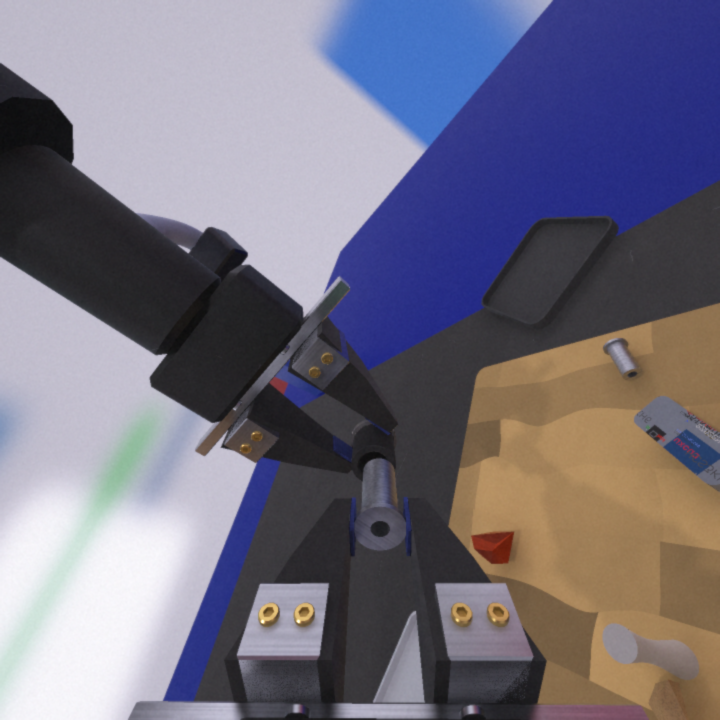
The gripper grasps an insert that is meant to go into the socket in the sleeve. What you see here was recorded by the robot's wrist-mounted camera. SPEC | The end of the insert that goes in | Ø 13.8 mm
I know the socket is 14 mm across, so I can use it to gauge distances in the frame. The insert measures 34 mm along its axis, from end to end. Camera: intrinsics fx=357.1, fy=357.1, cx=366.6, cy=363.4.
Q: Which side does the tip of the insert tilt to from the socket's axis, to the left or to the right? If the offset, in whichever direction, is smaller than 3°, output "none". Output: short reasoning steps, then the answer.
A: Tip at [378, 472]
30 mm back along its center line: [380, 521]
If it were straight, that would be at [380, 521]
The difference has a component of 0.0 px to the right
At about 2.8 px/mm, that's 0.0 / 2.8 = 0.0 mm
Its tail end leans asin(0.0 / 30) = 0° that way
Final answer: none

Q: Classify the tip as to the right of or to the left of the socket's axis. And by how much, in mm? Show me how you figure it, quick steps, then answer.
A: Tip at [378, 472], socket at [373, 465]
Gap along the axis ≈ 11.3 mm
Pushed straight in, it lands at [378, 458]
Its miss has a component of 5.1 px to the right
Scale that way ≈ 2.13 px/mm
Offset = 5.1 / 2.13 = 2.4 mm
Final answer: Right, 2.4 mm

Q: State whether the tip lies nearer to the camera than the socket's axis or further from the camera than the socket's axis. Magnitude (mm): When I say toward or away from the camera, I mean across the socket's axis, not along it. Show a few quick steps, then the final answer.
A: Tip at [378, 472], socket at [373, 465]
Gap along the axis ≈ 11.3 mm
Pushed straight in, it lands at [378, 458]
Its miss has a component of 7.3 px nearer to the camera
Scale that way ≈ 1.86 px/mm
Offset = 7.3 / 1.86 = 3.9 mm
Final answer: Nearer, 3.9 mm

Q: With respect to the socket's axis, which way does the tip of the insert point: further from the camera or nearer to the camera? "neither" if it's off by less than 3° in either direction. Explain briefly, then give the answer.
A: Tip at [378, 472]
30 mm back along its center line: [380, 521]
If it were straight, that would be at [380, 521]
The difference has a component of 0.0 px nearer to the camera
At about 2.3 px/mm, that's 0.0 / 2.3 = 0.0 mm
Its tail end leans asin(0.0 / 30) = 0° that way
Final answer: neither
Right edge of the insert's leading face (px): [394, 472]
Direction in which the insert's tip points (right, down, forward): [0.02, -0.30, 0.95]
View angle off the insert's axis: 34°
